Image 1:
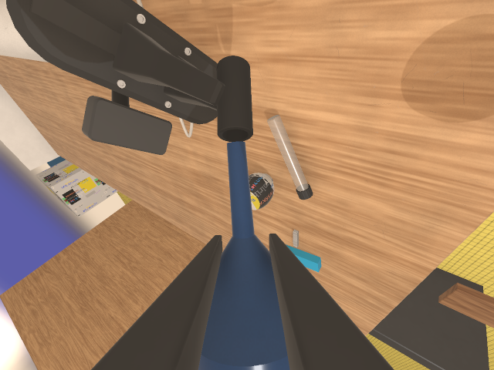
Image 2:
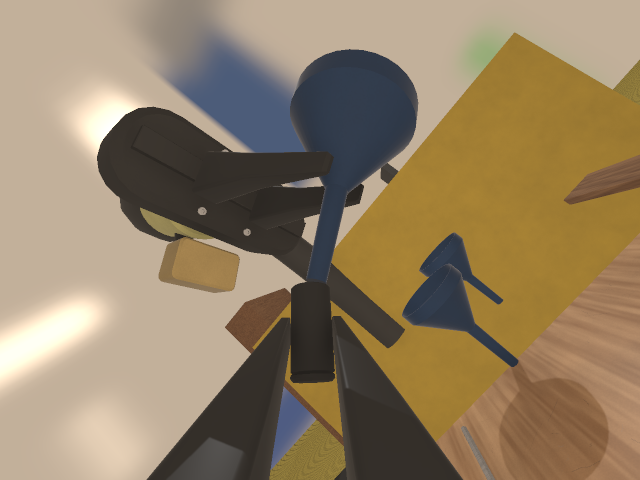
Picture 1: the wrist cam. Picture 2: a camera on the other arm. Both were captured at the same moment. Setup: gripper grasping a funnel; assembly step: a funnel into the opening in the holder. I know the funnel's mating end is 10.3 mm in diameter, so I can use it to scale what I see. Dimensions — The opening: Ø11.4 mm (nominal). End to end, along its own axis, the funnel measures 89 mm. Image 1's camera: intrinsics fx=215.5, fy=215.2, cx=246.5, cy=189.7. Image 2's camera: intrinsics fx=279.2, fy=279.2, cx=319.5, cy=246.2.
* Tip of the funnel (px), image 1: (235, 142)
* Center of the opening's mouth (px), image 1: (235, 135)
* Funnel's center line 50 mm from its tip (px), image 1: (244, 250)
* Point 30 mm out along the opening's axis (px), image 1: (237, 204)
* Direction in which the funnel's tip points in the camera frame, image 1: [-0.08, -0.99, -0.11]
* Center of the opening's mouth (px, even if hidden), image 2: (310, 288)
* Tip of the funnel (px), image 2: (316, 281)
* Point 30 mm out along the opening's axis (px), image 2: (308, 225)
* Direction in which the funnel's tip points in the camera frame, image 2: [-0.21, 0.92, -0.33]
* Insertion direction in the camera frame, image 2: [0.04, 0.88, -0.48]
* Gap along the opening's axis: 2.1 mm
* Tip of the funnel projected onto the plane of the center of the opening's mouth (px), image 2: (316, 286)
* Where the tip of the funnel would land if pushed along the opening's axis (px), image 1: (235, 138)
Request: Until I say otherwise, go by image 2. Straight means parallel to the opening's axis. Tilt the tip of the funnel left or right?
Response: Right
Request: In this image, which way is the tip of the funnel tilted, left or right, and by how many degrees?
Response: Left, 14 degrees
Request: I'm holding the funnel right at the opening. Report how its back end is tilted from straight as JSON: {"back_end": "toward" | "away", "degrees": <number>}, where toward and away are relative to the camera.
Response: {"back_end": "toward", "degrees": 9}
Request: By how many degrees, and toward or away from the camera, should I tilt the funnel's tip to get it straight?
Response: 9 degrees, toward the camera.
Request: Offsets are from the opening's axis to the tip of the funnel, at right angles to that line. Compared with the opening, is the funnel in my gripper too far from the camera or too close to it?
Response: It's too close to the camera.
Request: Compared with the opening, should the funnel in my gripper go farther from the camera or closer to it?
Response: It should go farther from the camera.
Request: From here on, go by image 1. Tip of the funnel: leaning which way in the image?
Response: Left
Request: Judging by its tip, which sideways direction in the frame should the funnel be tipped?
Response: Right
